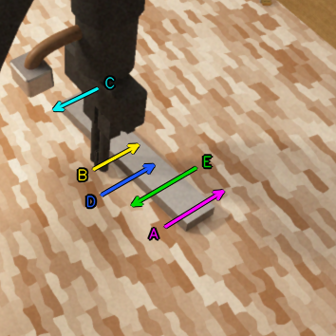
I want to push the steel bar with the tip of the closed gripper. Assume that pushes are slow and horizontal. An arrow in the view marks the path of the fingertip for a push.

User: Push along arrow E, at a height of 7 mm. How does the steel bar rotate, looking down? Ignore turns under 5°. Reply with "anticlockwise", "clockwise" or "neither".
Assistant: clockwise
